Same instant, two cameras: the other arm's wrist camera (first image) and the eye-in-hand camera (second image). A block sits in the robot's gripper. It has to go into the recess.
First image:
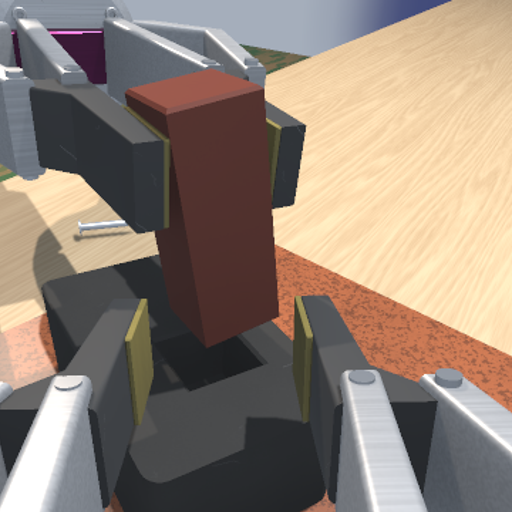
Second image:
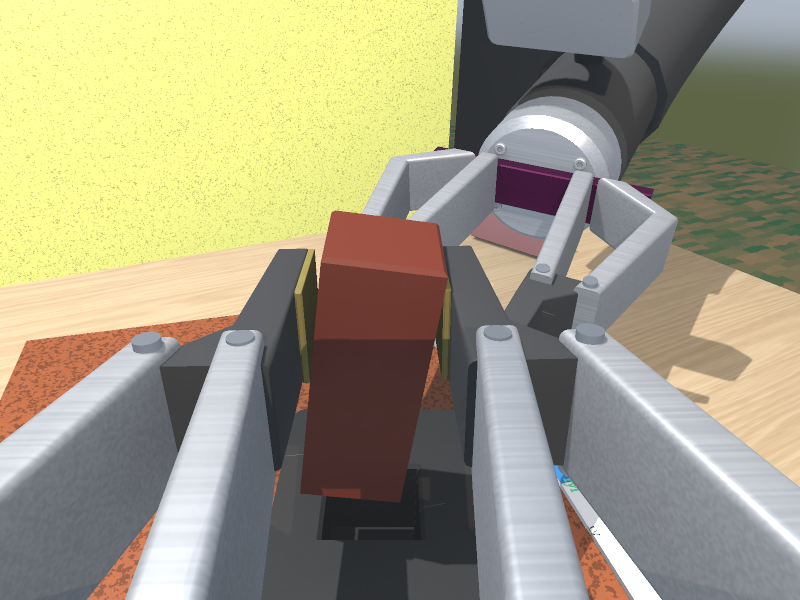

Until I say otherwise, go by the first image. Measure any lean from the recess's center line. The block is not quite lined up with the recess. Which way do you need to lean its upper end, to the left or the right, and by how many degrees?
To the right, 8°

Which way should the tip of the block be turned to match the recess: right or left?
Left

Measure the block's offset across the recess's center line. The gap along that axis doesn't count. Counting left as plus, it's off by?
-5 mm

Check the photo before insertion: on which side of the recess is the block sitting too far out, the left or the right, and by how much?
The right, 5 mm

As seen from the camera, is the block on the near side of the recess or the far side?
far

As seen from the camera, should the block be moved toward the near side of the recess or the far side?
near

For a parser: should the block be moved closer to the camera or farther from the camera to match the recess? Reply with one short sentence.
It should be moved closer to the camera.
